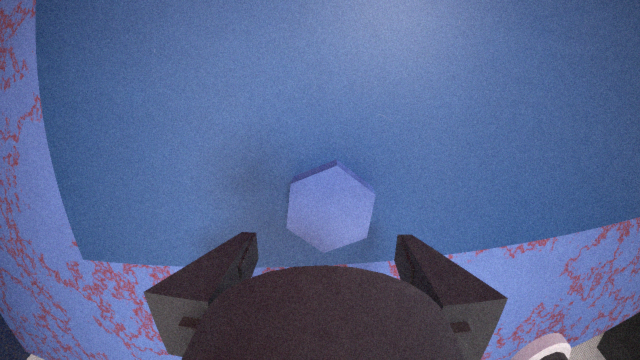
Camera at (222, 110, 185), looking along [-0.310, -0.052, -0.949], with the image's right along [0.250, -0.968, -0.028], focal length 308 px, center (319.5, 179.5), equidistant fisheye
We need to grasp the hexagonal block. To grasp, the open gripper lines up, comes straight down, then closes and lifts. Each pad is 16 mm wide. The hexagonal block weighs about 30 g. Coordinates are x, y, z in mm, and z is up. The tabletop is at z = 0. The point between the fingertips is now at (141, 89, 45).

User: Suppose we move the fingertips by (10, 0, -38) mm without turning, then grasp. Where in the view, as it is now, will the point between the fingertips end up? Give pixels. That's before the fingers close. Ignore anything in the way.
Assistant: (330, 203)

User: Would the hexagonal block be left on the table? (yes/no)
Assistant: no
